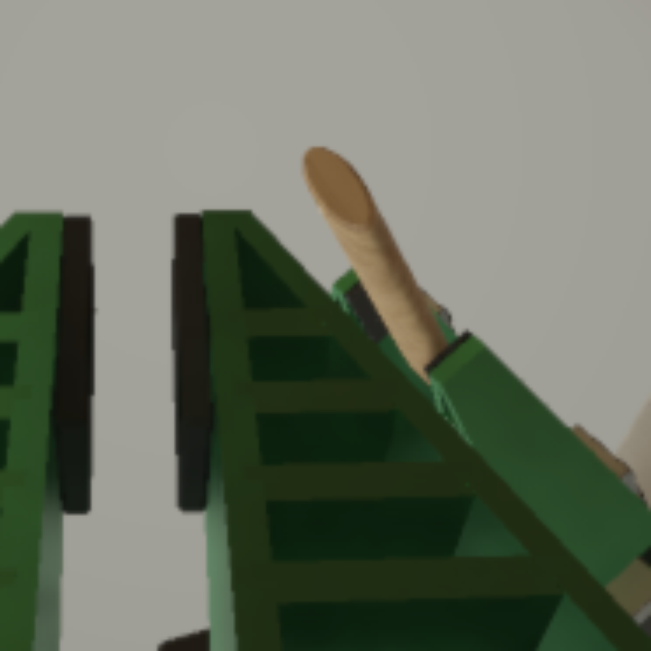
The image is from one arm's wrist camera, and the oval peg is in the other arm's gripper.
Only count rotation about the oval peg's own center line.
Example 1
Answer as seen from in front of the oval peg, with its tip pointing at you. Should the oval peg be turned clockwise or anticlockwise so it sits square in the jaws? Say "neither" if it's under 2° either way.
anticlockwise
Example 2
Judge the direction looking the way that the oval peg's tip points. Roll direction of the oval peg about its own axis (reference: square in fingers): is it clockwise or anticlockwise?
anticlockwise
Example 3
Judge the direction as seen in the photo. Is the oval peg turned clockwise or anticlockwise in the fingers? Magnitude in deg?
11° clockwise
